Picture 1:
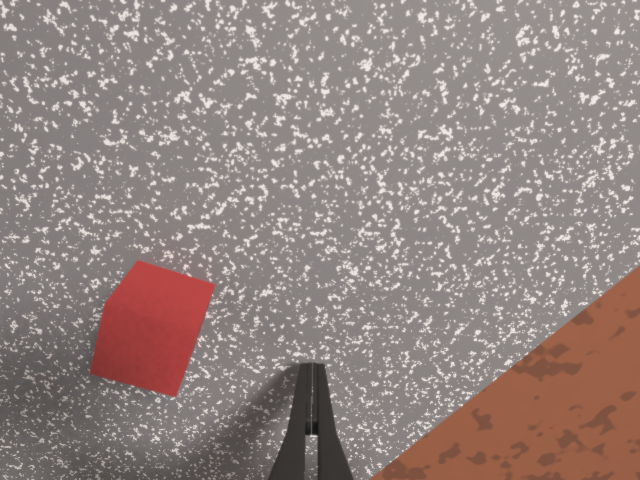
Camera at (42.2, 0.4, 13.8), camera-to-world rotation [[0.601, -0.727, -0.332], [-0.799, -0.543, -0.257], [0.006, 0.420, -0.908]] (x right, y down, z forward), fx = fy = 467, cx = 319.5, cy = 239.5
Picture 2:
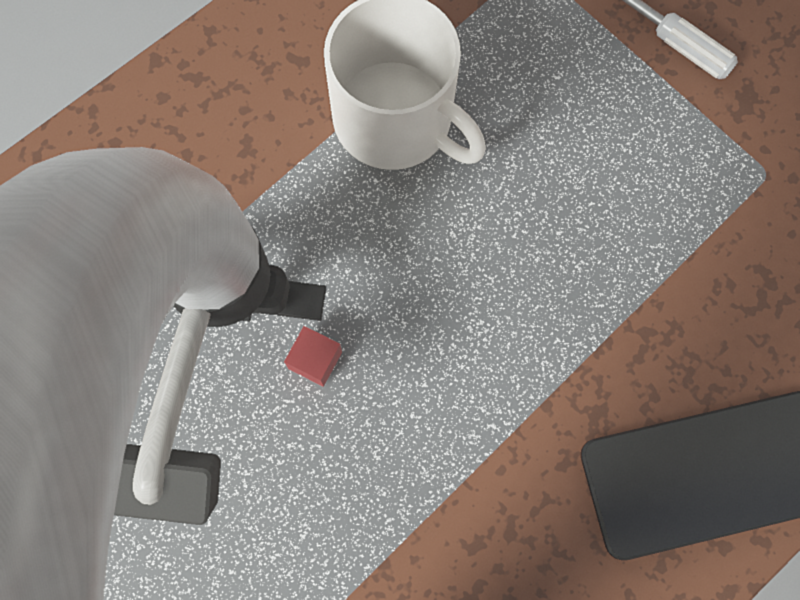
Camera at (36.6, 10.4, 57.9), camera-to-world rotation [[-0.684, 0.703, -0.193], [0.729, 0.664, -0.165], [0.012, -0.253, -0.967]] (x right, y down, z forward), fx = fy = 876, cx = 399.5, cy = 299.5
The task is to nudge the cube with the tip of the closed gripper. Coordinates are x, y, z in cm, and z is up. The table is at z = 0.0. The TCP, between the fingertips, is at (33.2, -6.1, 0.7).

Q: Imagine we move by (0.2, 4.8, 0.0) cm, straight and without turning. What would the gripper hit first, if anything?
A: The cube

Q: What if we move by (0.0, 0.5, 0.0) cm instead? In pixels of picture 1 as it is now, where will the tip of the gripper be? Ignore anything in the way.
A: (301, 362)
